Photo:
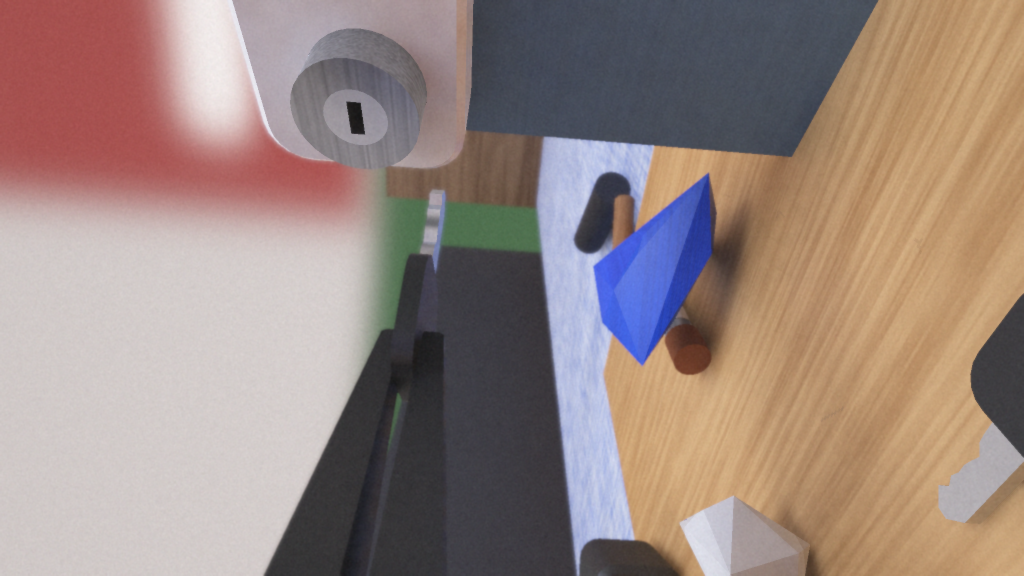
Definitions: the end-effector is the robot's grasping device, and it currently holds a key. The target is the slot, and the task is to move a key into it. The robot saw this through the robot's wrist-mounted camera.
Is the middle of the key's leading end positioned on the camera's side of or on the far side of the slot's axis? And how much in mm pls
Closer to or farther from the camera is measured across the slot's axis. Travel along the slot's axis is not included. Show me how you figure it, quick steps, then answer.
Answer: Tip at (439, 193), slot at (355, 118)
Gap along the axis ≈ 8.7 mm
Pushed straight in, it lands at (443, 168)
Its miss has a component of 22.4 px away from the camera
Scale that way ≈ 3.63 px/mm
Offset = 22.4 / 3.63 = 6.2 mm
So: 6.2 mm to the far side
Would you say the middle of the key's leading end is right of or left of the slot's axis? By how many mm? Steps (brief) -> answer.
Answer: Tip at (439, 193), slot at (355, 118)
Gap along the axis ≈ 8.7 mm
Pushed straight in, it lands at (443, 168)
Its miss has a component of 96.9 px right
Scale that way ≈ 4.65 px/mm
Offset = 96.9 / 4.65 = 20.8 mm
So: 20.8 mm right
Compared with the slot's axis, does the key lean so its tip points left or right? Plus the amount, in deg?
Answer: 2° left
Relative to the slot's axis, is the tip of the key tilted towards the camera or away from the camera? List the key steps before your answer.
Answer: Tip at (439, 193)
30 mm back along its center line: (419, 315)
If it were straight, that would be at (421, 298)
The difference has a component of 20.1 px away from the camera
At about 3.21 px/mm, that's 20.1 / 3.21 = 6.3 mm
Its back end leans asin(6.3 / 30) = 12° that way, so its tip points towards the camera
So: towards
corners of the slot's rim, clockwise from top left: (346, 101), (360, 102), (365, 134), (351, 133)
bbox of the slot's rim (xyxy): [346, 101, 365, 134]
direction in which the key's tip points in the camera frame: [0.07, -0.88, 0.47]
